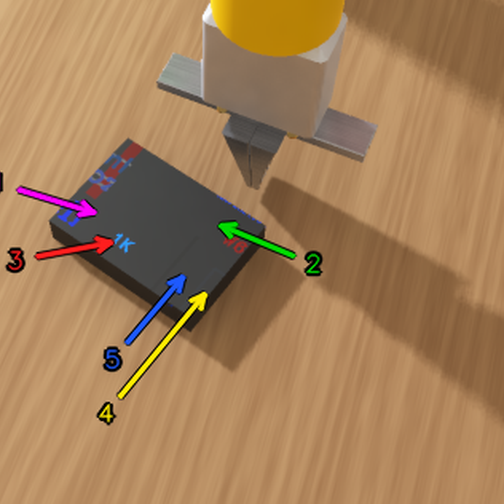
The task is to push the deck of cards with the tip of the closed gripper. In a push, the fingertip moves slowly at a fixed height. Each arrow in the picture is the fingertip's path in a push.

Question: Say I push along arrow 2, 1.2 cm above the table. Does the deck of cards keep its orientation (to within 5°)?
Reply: No.
